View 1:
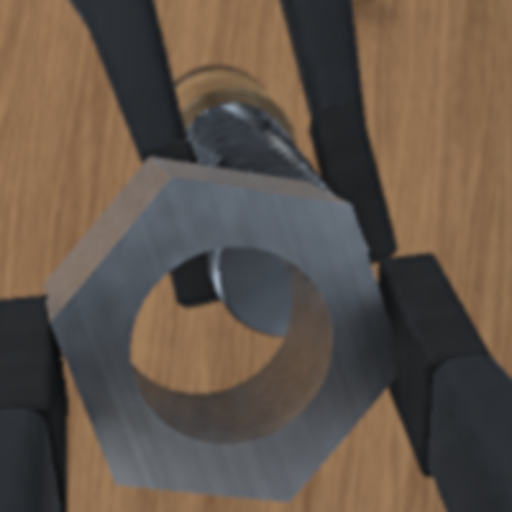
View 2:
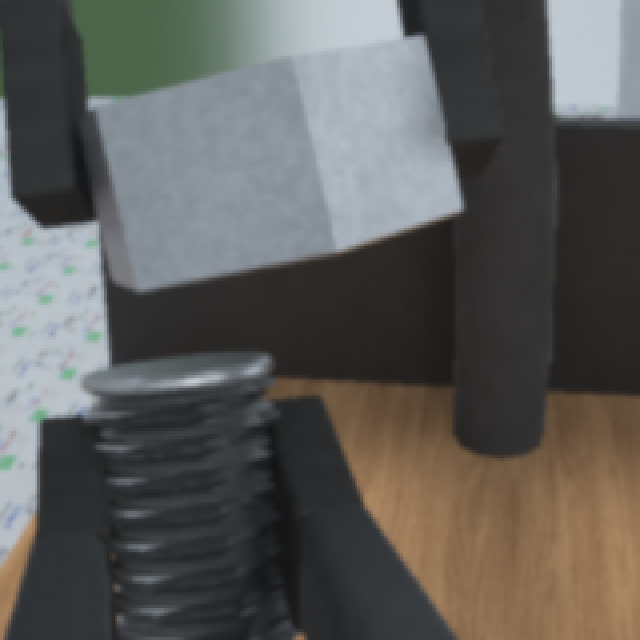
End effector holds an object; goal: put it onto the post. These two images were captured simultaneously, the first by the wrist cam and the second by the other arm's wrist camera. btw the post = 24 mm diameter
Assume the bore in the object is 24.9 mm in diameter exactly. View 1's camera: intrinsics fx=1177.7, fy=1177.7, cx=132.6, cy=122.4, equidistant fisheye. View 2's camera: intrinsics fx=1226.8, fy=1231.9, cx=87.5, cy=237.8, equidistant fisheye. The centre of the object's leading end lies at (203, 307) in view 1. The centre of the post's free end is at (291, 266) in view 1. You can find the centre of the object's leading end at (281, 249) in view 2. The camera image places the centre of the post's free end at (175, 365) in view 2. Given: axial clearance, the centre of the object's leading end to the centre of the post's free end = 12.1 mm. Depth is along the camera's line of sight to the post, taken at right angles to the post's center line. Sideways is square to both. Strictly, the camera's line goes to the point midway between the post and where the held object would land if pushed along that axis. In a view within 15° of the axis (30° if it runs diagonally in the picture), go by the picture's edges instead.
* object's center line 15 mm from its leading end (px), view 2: (252, 125)

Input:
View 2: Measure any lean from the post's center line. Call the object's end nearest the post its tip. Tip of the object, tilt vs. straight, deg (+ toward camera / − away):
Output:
-3.9°

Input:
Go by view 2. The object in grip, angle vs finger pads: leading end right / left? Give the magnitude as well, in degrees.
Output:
5.9° right
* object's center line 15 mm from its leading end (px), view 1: (224, 335)

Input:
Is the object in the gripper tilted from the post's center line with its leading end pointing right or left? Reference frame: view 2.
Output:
right
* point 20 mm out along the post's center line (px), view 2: (156, 197)
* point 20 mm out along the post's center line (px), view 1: (314, 310)

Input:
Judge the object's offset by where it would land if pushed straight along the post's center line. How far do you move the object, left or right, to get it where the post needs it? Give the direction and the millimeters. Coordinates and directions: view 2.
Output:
14 mm left
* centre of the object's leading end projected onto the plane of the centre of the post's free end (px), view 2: (292, 351)
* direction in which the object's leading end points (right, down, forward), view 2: [0.23, 0.97, 0.04]
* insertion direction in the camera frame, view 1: [-0.02, -0.17, 0.99]
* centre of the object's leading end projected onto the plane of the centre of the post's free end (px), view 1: (197, 280)

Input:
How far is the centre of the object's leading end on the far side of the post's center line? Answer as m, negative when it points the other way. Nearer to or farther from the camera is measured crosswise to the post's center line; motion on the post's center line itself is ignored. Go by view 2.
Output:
0.000
